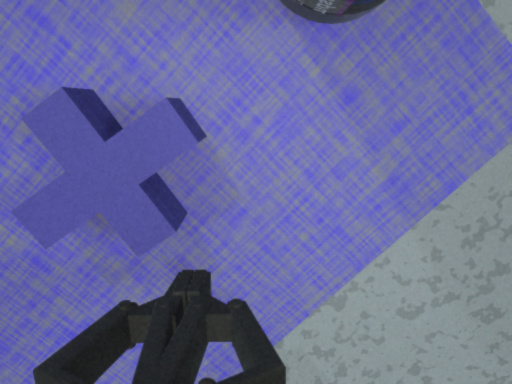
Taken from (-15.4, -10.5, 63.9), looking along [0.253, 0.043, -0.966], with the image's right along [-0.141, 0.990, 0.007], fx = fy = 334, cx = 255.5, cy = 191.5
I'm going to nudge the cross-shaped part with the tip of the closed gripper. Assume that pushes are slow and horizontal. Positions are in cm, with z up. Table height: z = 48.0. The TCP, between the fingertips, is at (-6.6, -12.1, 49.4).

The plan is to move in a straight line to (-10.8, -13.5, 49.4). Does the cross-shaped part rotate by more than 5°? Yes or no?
Yes
